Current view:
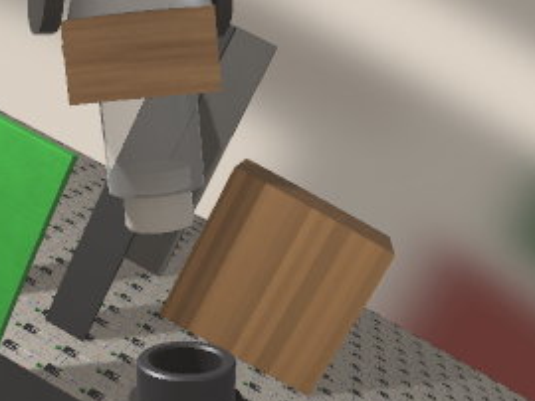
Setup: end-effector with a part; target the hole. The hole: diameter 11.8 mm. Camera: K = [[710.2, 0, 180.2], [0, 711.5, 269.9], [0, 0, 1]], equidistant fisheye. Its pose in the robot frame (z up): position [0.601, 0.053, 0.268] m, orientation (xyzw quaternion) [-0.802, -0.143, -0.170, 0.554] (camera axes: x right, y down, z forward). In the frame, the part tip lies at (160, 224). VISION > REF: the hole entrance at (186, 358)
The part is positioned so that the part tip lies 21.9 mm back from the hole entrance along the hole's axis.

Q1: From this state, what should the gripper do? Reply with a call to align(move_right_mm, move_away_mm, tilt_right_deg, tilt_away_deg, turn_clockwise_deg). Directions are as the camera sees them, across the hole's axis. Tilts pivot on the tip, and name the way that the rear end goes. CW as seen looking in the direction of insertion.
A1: align(4.4, -0.2, 6, 3, 0)
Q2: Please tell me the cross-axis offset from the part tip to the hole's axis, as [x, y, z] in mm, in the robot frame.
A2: [4.0, 0.0, 1.9]
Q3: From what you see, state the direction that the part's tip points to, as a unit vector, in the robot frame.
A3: [0.51, -0.02, -0.86]
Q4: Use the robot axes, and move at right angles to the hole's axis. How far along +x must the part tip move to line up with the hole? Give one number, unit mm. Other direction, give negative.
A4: 4
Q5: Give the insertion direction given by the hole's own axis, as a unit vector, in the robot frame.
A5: [0.42, -0.08, -0.90]
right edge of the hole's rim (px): (223, 358)
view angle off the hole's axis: 67.2°
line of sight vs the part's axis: 74.9°
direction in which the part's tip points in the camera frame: [0.09, 0.94, 0.32]
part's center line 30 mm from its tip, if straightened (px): (162, 25)
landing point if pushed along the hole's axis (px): (159, 357)
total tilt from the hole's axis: 6.8°
